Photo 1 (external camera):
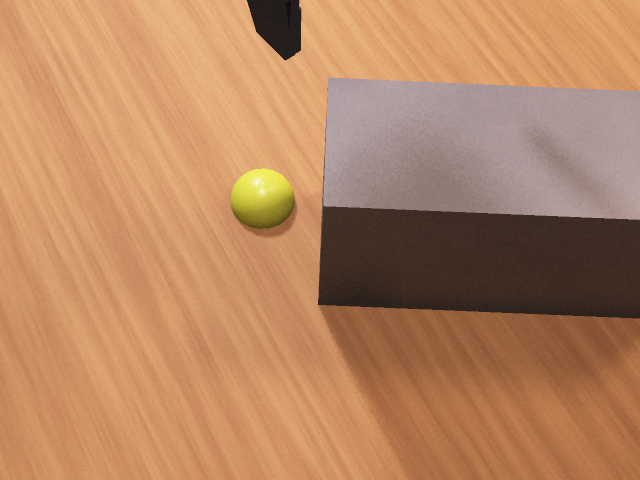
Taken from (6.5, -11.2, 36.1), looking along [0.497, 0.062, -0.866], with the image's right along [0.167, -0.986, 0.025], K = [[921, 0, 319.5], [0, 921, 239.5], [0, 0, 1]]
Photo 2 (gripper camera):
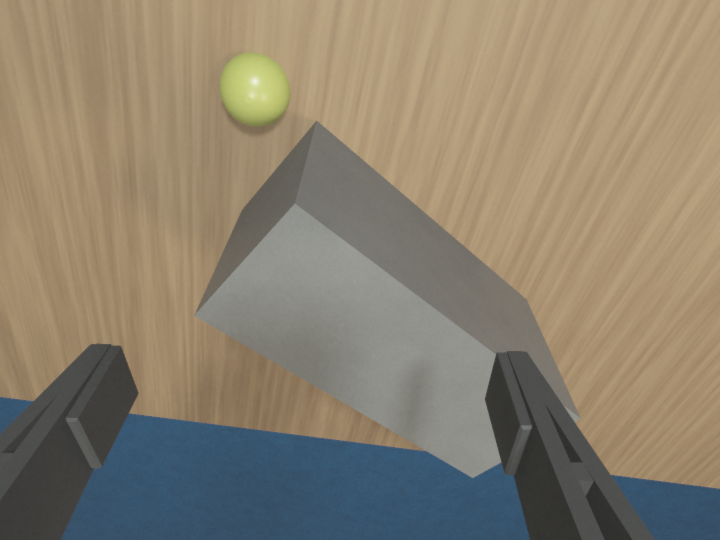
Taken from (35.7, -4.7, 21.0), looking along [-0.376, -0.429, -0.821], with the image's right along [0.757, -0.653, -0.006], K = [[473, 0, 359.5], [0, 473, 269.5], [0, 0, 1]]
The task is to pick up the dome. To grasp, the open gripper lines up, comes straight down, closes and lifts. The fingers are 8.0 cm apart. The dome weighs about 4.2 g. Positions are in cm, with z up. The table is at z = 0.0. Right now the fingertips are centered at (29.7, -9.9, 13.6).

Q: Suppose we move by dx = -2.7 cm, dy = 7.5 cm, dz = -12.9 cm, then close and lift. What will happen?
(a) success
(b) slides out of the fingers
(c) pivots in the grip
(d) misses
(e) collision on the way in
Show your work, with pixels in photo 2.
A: Open fingertips: (61, 62) and (261, 66)
Their height above the table: 0.7 cm
Way in: a finger hits the dome at (261, 88).
Answer: e

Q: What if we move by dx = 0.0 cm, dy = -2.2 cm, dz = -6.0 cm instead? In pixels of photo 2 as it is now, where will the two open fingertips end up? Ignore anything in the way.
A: (254, 274) and (485, 278)

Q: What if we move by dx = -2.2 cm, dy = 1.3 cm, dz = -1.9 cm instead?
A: (69, 330) and (375, 335)

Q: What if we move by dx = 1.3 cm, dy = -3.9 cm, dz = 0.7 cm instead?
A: (291, 452) and (629, 458)
